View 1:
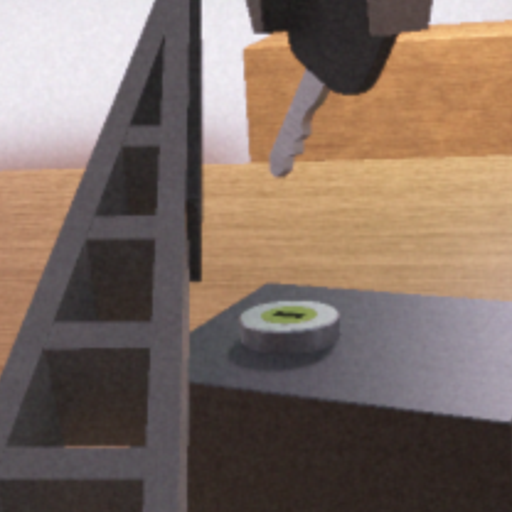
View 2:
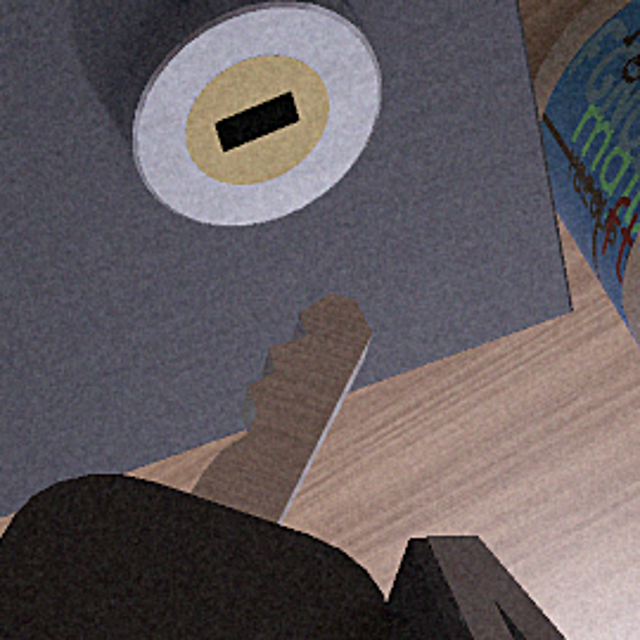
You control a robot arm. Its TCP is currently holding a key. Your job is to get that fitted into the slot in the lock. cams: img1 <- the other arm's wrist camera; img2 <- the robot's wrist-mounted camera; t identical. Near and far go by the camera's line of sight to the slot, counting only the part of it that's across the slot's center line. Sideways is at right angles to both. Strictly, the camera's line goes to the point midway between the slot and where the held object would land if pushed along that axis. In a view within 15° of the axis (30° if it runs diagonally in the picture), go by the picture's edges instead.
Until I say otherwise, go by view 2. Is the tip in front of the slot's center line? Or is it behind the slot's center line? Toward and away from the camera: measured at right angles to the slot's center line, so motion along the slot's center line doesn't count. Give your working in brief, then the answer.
View 2: tip at (339, 310), slot at (256, 121)
View 1: tip at (277, 175), slot at (289, 315)
Let g be the gap along the axis, d the offset away from view 2's camera, and s the offset to the right in view 2
s ≈ 0.1 mm
In view 2 it looks 15.1 mm out along the axis: 0.53 g + 0.85 d = 15.1
In view 1 it looks 28.8 mm out along the axis: 0.95 g + 0.28 d + 0.1 s = 28.8
Solving: g = 30.7 mm, d = -1.4 mm
Final answer: in front
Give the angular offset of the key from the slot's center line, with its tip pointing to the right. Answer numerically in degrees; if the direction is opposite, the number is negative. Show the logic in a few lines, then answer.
Tip at (339, 310)
30 mm back along its center line: (197, 581)
If it were straight, that would be at (454, 581)
The difference has a component of 236.2 px to the left
At about 16.39 px/mm, that's 236.2 / 16.39 = 14.4 mm
Its rear end leans asin(14.4 / 30) = 29° that way, so its tip points to the right
Final answer: 29
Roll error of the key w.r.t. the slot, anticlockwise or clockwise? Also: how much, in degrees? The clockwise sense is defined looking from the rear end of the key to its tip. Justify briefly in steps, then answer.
Across its tip, its midline runs from (326, 306) to (351, 314)
Matched to the slot, that would run from (326, 311) to (351, 309)
So it's rolled about 26° clockwise
Final answer: clockwise, 26°
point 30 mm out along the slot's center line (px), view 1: (280, 176)
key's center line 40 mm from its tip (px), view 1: (349, 7)
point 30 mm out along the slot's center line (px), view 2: (341, 320)
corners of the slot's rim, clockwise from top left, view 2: (213, 122), (291, 90), (300, 120), (223, 152)
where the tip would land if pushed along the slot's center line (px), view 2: (252, 108)
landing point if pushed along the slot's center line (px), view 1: (286, 316)
